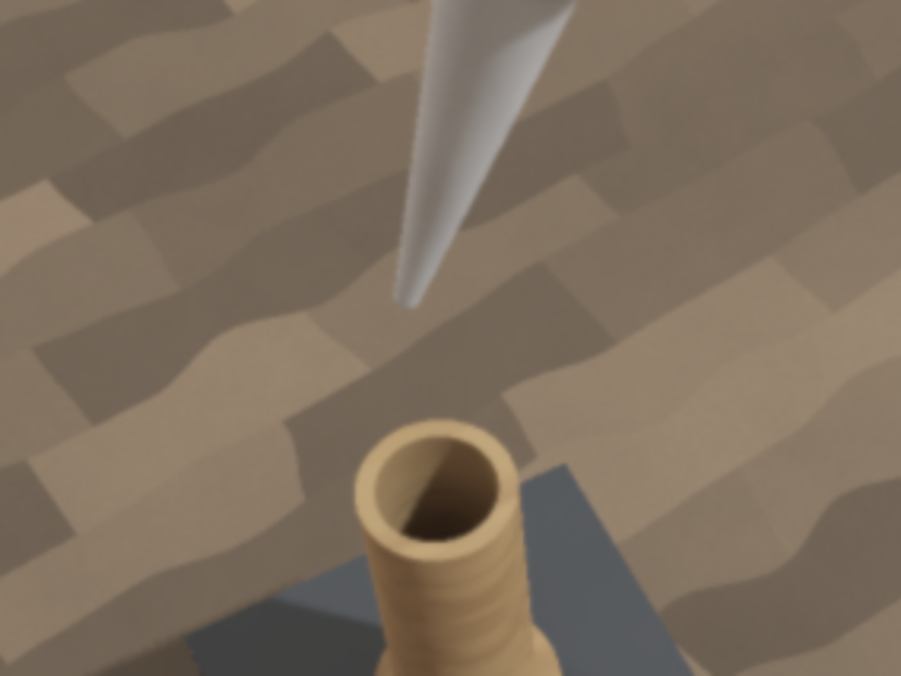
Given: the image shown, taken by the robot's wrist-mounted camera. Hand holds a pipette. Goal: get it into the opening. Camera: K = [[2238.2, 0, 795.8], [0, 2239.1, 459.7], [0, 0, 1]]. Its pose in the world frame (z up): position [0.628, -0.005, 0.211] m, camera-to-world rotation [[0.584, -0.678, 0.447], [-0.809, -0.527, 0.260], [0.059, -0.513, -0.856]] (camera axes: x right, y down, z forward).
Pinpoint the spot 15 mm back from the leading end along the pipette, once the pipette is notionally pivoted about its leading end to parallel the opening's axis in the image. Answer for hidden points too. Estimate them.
[380, 130]
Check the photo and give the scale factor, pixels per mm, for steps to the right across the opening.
14.8
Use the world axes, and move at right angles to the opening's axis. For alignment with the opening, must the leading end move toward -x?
No
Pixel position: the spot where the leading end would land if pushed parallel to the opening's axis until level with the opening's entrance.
[442, 528]
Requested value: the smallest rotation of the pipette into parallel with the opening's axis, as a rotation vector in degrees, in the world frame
[-12, -10, 0]
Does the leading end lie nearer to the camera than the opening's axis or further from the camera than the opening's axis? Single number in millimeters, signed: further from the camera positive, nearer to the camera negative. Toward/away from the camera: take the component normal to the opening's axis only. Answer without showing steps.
-3.2
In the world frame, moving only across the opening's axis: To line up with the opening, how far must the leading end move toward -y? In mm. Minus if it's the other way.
-2.3
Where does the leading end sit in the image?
[406, 297]
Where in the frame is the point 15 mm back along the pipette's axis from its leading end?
[458, 136]
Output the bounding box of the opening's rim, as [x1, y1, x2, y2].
[374, 436, 499, 542]
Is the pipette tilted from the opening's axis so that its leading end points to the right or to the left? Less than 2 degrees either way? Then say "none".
Left
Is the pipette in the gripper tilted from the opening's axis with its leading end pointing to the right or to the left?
Left
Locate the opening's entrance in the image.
[436, 488]
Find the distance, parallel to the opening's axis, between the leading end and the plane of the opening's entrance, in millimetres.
27.2 mm
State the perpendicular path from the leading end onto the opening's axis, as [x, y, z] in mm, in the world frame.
[2.1, 2.3, 0.0]
